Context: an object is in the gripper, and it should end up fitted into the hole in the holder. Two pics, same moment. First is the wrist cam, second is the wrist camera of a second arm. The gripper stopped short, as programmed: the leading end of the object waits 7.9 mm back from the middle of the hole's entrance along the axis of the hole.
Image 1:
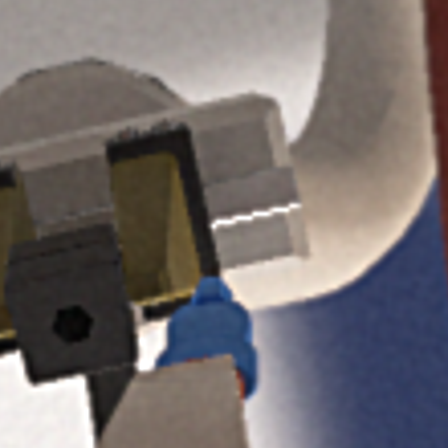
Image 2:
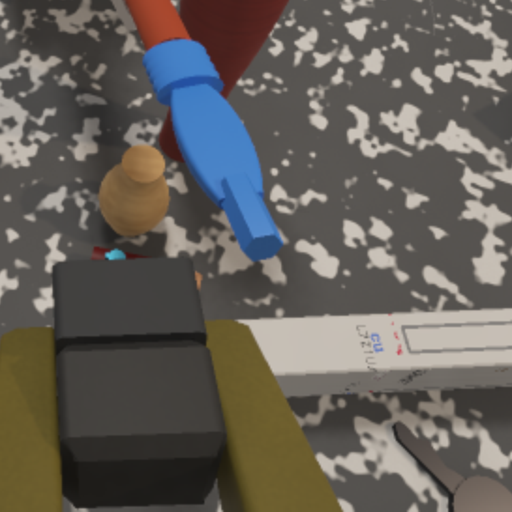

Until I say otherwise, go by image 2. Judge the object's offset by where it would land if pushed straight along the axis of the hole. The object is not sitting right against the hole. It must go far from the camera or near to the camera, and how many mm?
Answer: Near to the camera, by 6.5 mm.

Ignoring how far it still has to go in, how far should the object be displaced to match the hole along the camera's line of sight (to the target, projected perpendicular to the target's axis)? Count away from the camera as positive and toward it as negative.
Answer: -6.5 mm

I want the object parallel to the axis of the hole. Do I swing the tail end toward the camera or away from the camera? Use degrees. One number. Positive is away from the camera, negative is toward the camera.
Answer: -6.0

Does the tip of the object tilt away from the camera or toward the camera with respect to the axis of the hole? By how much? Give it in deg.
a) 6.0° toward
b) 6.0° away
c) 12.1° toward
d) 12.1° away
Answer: a

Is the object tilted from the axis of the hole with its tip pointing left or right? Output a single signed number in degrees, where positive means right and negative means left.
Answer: 7.0

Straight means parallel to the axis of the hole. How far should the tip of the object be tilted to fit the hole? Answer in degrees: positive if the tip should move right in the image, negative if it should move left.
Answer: -7.0°

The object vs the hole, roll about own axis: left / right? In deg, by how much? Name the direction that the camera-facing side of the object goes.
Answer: left, 5.2°

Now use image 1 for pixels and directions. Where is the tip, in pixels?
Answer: [212, 294]

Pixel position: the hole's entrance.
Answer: [72, 324]

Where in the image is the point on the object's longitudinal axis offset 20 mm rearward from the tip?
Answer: [209, 326]

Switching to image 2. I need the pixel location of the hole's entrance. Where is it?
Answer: [120, 293]

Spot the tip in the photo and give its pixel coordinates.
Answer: [263, 248]

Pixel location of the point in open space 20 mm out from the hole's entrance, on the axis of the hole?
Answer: [106, 177]

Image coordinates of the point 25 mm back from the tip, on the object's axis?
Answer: [210, 135]

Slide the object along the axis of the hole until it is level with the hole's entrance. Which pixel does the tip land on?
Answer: [277, 297]

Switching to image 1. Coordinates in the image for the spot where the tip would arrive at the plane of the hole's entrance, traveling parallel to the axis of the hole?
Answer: [207, 278]
